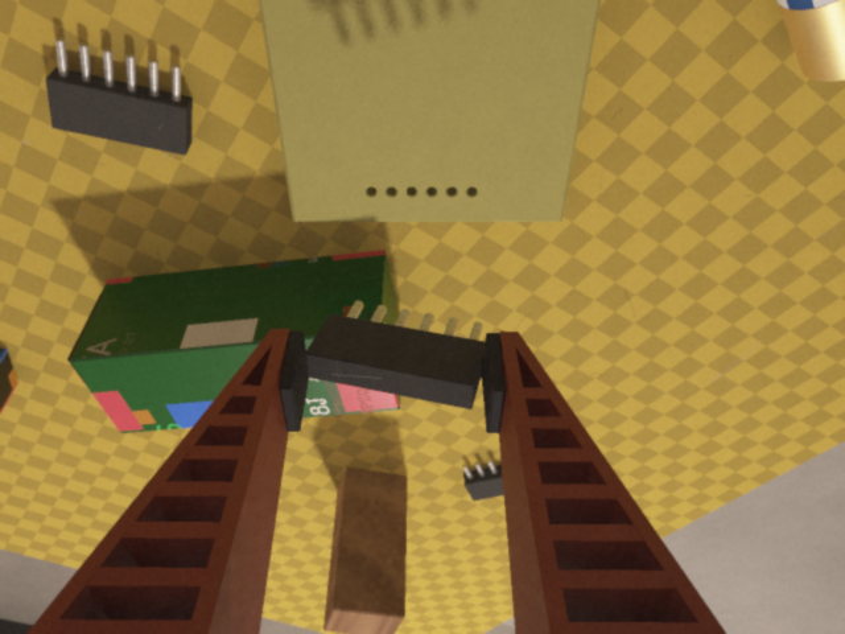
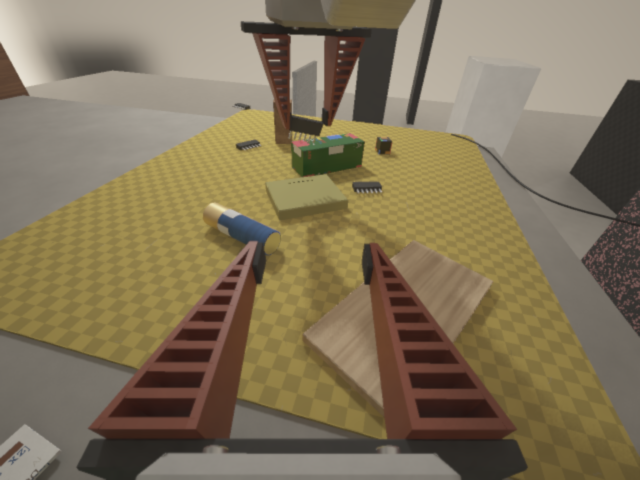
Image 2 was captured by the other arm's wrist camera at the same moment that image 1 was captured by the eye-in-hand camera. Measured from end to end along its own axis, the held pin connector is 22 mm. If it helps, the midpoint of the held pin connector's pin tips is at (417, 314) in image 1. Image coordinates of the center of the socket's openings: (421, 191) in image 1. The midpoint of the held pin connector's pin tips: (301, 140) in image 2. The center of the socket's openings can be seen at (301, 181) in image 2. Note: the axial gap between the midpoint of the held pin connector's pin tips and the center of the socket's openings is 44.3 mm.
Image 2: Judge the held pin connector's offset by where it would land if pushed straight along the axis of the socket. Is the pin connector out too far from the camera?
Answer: Yes

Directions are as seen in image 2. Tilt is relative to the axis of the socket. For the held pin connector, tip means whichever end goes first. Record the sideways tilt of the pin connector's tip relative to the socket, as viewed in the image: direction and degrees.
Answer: Left, 16°

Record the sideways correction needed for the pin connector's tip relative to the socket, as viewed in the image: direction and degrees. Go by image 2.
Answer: Right, 16°

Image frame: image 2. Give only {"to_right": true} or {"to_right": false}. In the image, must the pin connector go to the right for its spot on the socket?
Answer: {"to_right": false}

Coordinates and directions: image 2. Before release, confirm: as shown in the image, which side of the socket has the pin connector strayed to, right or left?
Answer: Right

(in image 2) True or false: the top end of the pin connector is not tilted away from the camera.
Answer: True

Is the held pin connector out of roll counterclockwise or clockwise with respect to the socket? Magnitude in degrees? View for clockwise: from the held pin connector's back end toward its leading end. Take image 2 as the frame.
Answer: 1° clockwise

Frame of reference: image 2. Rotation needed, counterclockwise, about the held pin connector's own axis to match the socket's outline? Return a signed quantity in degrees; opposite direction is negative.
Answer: 1

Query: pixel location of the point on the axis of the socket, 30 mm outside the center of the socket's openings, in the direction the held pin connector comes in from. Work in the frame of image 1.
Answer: (421, 268)

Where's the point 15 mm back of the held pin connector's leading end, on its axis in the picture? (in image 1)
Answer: (397, 359)

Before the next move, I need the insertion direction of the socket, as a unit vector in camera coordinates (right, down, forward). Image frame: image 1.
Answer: [0.00, -0.69, 0.72]

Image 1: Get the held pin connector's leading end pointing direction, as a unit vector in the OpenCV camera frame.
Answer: [0.25, -0.56, 0.79]

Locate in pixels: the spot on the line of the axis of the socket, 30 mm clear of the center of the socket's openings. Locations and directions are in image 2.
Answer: (300, 154)

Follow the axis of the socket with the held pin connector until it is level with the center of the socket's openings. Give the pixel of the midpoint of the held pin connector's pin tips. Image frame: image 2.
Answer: (301, 181)

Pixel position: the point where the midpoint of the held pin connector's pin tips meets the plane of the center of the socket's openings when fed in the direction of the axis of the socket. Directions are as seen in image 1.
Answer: (418, 194)
